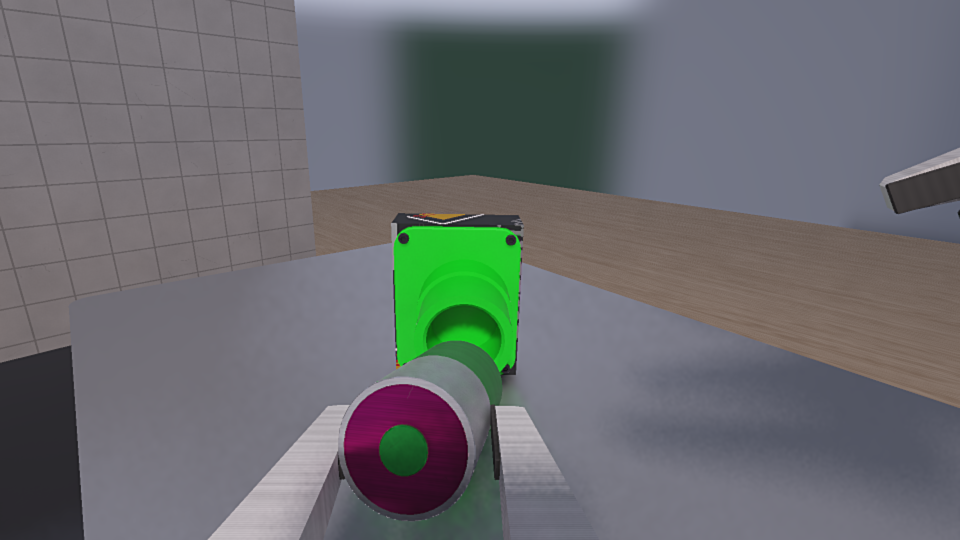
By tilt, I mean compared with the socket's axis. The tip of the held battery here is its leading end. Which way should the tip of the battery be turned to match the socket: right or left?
Left
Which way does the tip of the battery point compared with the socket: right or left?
Right
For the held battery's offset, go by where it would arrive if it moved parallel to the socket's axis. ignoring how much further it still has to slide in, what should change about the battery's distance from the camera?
make it farther
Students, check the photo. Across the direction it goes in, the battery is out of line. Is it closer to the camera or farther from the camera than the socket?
Closer
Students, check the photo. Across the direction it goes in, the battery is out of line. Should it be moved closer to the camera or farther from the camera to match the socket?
Farther
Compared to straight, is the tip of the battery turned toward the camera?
No
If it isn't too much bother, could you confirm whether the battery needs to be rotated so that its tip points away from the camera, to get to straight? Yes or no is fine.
No
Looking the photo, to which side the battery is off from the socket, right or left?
Left
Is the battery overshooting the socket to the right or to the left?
left
